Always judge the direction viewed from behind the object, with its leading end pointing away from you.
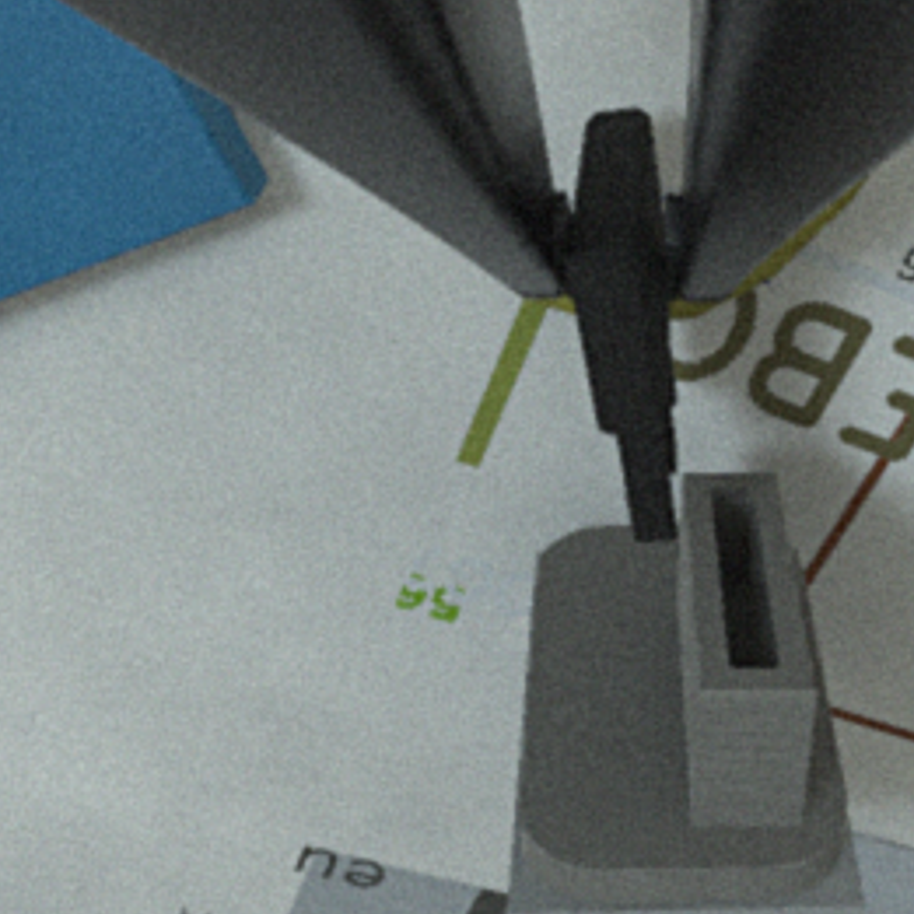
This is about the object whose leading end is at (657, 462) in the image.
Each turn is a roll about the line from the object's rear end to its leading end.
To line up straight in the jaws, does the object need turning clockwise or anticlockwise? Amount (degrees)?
0°
